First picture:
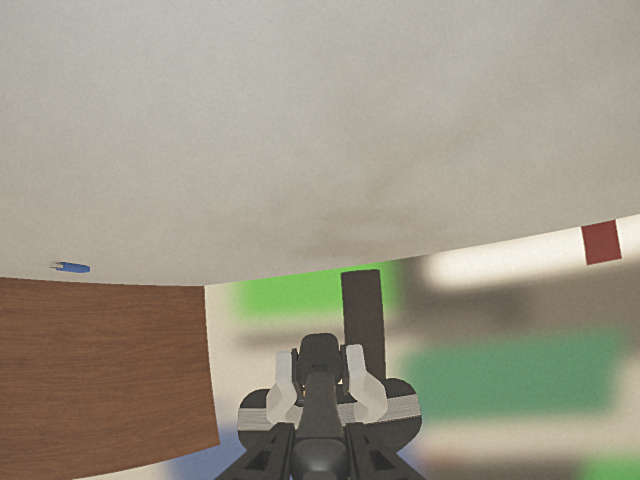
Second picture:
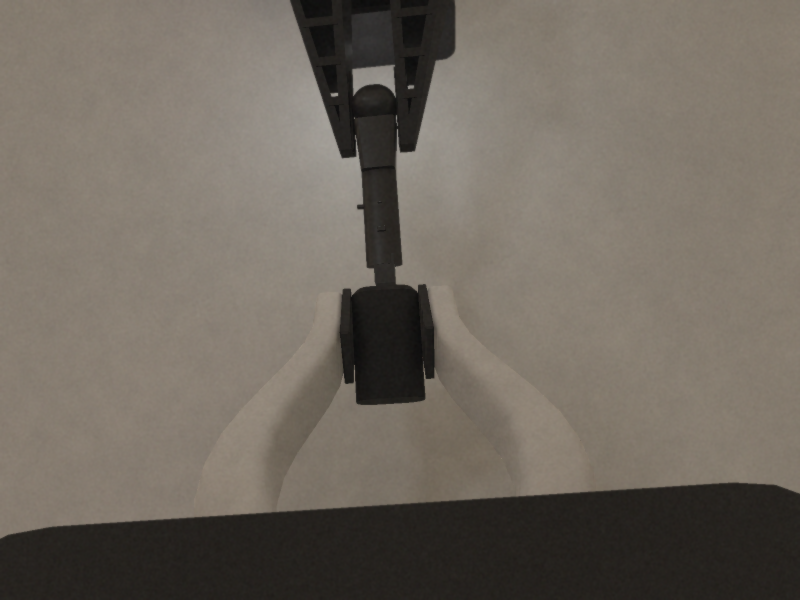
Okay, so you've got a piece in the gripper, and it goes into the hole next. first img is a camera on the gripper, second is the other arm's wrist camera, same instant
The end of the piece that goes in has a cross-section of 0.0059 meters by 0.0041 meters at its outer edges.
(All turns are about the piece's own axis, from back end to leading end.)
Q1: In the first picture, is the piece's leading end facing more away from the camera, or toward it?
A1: away
